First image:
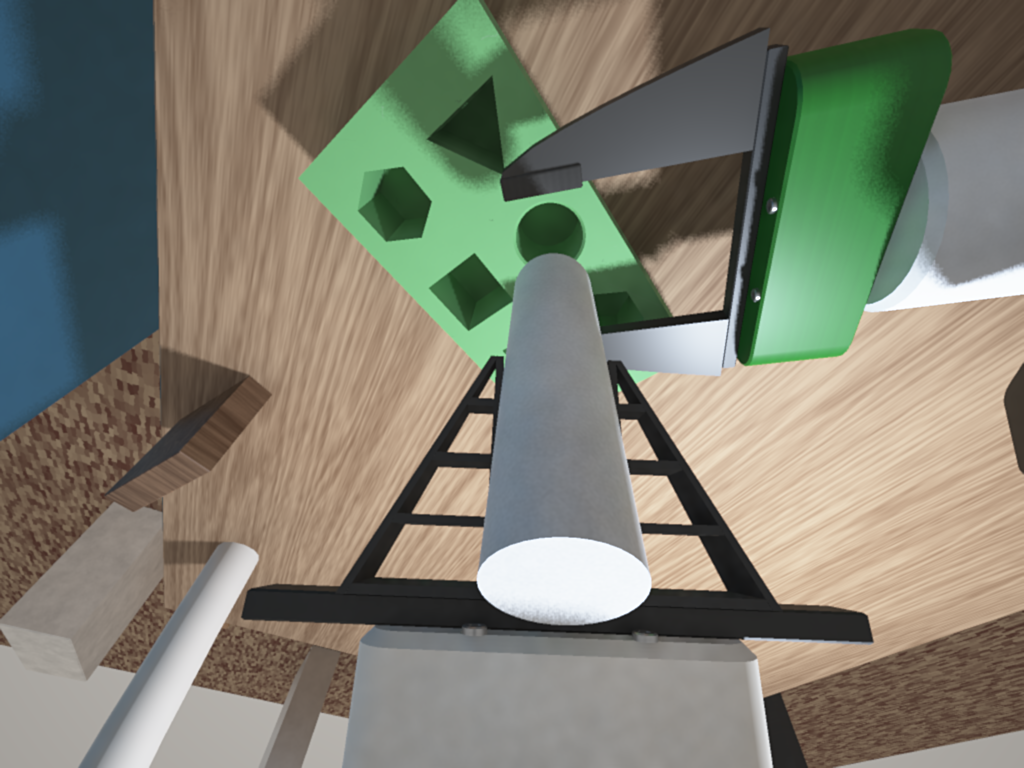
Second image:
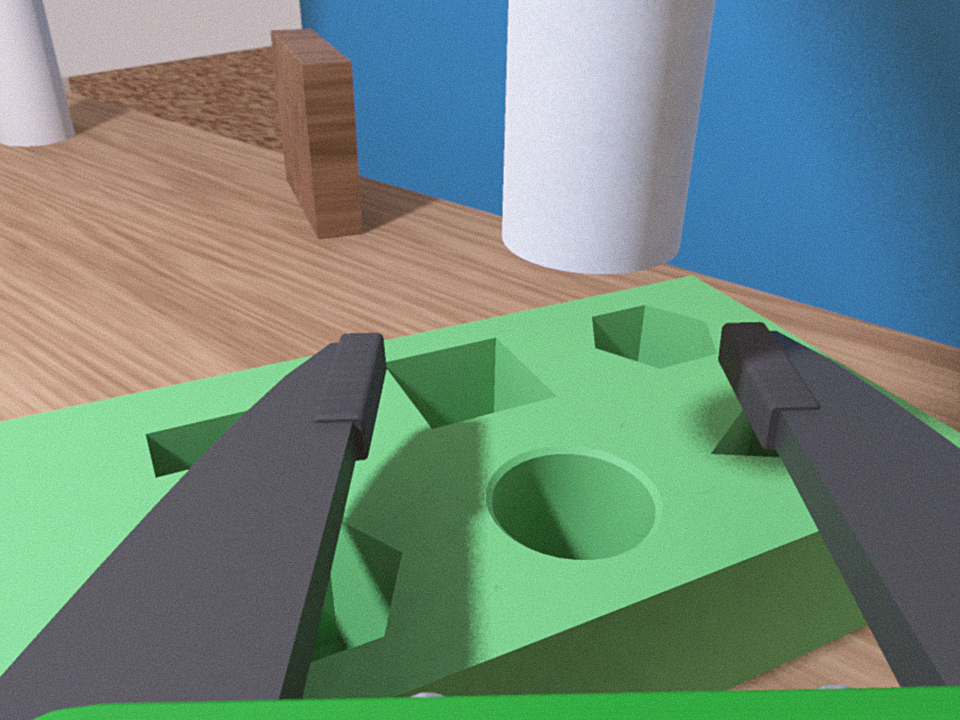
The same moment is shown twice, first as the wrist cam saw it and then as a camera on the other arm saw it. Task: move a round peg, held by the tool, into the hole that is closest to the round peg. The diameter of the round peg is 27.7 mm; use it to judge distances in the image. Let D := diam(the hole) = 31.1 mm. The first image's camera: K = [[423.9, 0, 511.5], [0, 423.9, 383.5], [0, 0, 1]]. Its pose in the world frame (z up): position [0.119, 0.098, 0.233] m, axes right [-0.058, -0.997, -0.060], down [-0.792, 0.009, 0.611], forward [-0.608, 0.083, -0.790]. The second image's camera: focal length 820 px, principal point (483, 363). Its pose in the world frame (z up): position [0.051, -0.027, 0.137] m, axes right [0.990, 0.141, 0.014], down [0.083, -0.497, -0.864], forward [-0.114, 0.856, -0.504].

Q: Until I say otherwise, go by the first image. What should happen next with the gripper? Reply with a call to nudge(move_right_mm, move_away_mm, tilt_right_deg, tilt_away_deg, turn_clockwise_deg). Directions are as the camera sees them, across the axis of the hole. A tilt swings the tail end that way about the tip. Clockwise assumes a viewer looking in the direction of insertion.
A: nudge(-0.6, -1.1, 0, 0, 0)
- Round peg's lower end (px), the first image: (552, 290)
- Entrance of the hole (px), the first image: (549, 238)
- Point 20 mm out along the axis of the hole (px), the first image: (549, 254)
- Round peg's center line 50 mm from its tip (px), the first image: (555, 370)
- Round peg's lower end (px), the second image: (590, 238)
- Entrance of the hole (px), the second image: (573, 497)
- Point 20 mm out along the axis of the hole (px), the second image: (581, 410)
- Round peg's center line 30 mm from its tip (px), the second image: (607, 35)
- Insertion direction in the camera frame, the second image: [-0.01, 0.86, 0.50]
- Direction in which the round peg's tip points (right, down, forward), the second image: [-0.01, 0.86, 0.50]
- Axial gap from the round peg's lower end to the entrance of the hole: 52.7 mm
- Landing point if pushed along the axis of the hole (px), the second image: (567, 499)
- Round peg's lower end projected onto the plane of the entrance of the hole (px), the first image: (550, 240)
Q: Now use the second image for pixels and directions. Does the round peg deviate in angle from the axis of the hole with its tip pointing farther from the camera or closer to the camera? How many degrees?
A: 0.0 degrees
